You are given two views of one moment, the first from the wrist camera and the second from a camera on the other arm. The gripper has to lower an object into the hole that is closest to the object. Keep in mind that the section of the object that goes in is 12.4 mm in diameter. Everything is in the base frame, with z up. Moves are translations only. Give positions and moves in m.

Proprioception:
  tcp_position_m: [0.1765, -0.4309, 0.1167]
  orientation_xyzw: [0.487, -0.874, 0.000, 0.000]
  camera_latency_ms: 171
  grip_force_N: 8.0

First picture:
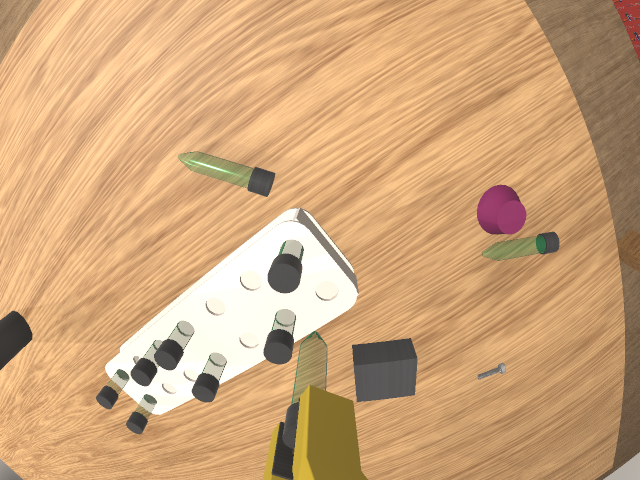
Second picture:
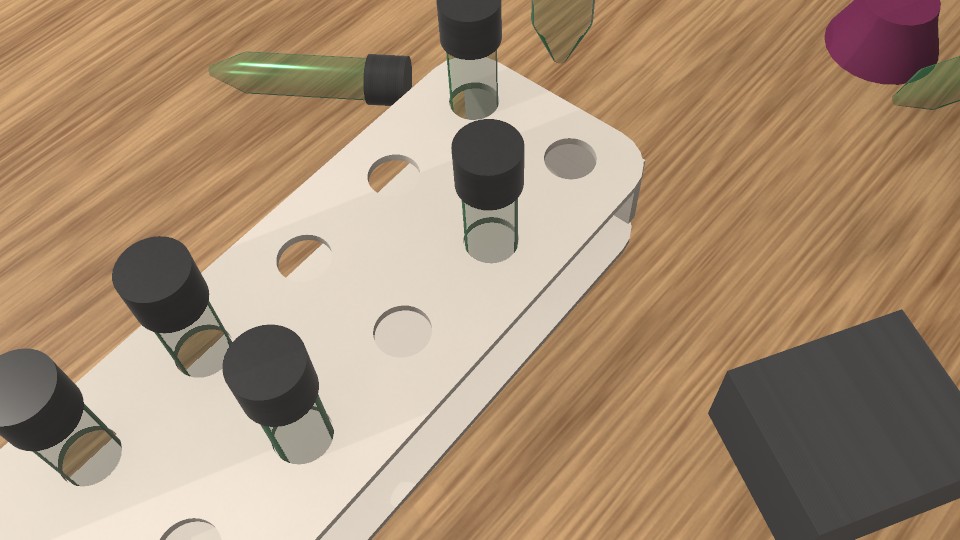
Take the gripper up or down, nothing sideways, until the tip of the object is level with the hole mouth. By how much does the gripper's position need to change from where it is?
[0.0000, 0.0000, -0.0376]
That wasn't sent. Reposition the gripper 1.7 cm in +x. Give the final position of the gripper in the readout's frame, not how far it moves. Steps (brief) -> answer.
Now at [0.1765, -0.4309, 0.1167]
Move by [0.0170, 0.0000, 0.0000]
x: 0.1765 + 0.0170 = 0.1935
y: -0.4309 + 0.0000 = -0.4309
z: 0.1167 + 0.0000 = 0.1167
Final answer: [0.1935, -0.4309, 0.1167]
